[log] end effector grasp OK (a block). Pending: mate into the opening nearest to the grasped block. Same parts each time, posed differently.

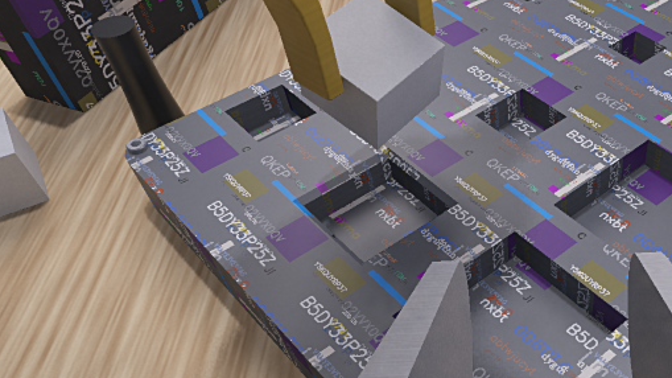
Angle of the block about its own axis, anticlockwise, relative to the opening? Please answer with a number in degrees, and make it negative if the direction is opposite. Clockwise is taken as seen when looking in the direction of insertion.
12.3

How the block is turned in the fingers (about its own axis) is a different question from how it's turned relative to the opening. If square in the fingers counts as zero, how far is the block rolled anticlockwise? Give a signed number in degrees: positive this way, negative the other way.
4.6

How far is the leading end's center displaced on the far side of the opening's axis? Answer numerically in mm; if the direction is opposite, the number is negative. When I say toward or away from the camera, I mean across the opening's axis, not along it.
19

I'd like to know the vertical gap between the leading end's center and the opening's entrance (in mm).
25

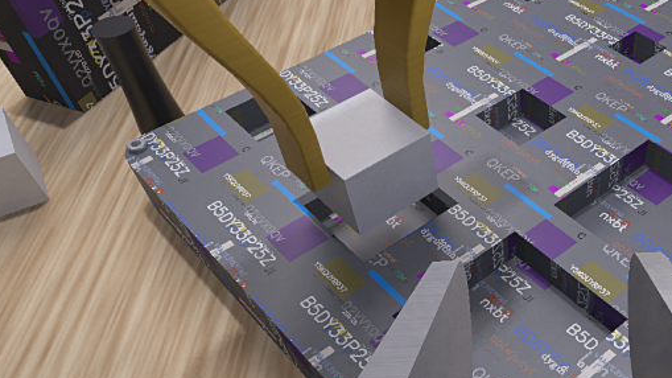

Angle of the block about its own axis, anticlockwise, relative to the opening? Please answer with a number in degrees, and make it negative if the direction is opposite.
0.0

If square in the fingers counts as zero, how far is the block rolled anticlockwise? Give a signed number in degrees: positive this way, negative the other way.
0.0

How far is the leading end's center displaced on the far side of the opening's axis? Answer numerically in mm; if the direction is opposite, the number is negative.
0

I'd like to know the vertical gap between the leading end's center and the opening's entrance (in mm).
6

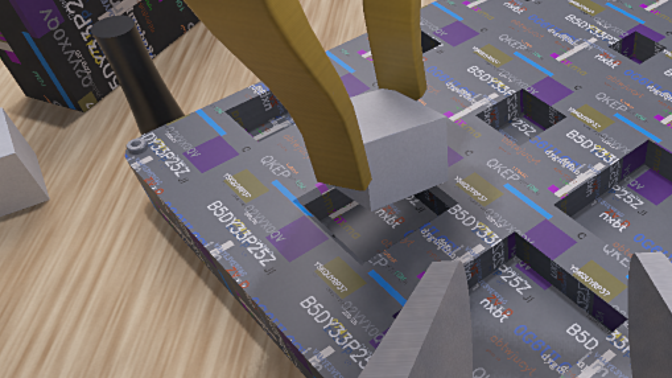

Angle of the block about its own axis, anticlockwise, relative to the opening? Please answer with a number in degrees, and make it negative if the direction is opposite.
1.3

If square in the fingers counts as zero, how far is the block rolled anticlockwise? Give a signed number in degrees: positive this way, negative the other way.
-29.5

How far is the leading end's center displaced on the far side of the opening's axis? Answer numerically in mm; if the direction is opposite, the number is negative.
4

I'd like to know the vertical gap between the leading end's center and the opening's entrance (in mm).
5

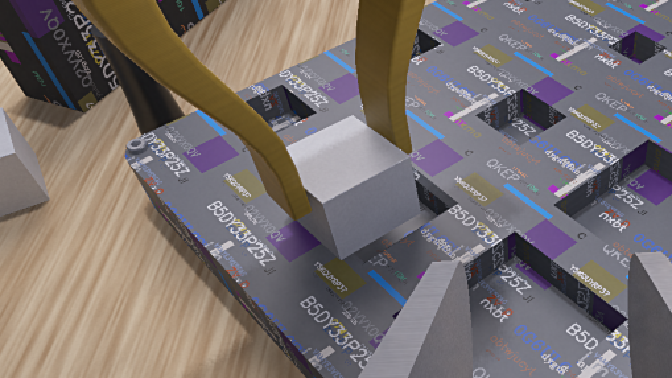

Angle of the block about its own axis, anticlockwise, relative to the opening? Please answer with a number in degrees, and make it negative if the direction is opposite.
0.0

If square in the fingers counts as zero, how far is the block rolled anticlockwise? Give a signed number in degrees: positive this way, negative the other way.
0.1

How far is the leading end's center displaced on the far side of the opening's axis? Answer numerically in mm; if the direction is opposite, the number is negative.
-4

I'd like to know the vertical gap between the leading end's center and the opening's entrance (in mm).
1

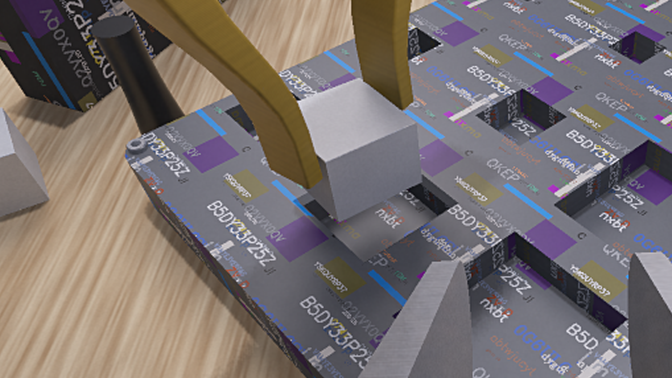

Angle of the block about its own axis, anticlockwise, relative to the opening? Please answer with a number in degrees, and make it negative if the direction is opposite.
-1.9

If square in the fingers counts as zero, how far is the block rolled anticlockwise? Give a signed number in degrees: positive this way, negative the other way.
-16.0

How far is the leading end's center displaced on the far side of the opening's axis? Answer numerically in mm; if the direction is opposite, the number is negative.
2

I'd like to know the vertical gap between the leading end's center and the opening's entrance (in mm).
10
